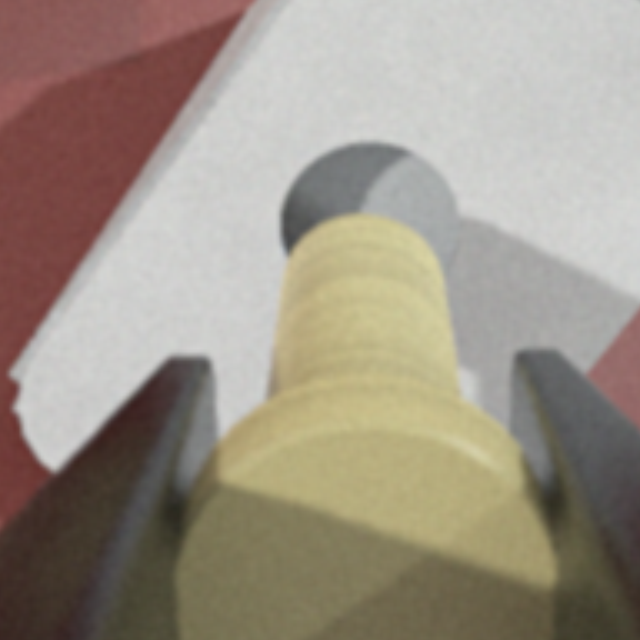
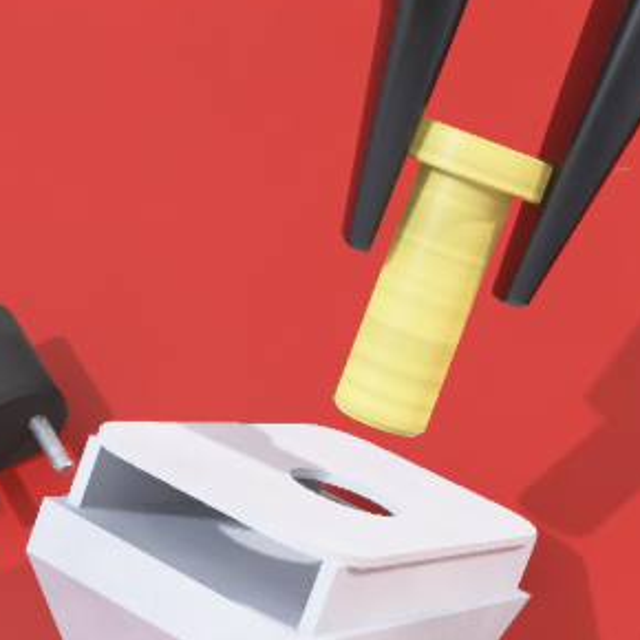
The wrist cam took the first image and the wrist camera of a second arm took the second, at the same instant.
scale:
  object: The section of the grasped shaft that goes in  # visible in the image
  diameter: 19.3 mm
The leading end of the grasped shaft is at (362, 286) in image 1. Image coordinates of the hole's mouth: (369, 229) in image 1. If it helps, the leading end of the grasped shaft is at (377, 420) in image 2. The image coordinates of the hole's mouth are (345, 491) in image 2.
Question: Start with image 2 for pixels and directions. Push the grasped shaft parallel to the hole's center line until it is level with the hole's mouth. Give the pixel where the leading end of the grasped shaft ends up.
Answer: (350, 491)

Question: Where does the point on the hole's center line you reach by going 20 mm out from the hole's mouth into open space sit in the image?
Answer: (380, 399)

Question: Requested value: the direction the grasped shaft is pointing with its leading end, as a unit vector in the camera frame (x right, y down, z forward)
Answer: [-0.35, 0.93, 0.13]

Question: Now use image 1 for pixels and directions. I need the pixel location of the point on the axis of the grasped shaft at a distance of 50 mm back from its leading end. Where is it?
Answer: (365, 531)

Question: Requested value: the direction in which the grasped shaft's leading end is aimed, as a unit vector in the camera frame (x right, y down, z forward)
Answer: [-0.02, -0.20, 0.98]

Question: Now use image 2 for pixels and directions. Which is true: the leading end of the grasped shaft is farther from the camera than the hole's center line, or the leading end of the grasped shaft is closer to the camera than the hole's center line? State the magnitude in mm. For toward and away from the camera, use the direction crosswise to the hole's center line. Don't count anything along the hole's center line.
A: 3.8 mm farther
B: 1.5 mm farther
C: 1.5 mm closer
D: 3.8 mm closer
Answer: B

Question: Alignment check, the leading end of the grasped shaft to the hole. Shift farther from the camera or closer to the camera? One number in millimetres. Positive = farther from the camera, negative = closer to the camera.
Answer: -1.5

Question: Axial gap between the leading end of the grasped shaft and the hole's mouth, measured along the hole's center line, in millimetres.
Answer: 15.5 mm

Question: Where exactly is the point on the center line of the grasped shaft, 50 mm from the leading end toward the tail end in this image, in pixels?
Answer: (465, 184)

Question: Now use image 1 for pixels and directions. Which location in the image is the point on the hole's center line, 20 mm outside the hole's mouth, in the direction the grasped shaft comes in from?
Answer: (371, 291)

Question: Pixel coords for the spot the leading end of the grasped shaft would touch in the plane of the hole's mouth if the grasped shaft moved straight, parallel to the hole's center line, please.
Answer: (361, 238)

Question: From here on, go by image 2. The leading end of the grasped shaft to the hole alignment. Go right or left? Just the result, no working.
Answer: Left

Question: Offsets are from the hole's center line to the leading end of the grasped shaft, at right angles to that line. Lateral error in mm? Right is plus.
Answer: 0.8 mm

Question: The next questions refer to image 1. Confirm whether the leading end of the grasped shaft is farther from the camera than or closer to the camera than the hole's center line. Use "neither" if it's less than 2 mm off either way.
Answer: neither

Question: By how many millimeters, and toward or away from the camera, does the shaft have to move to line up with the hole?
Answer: 1.3 mm toward the camera.
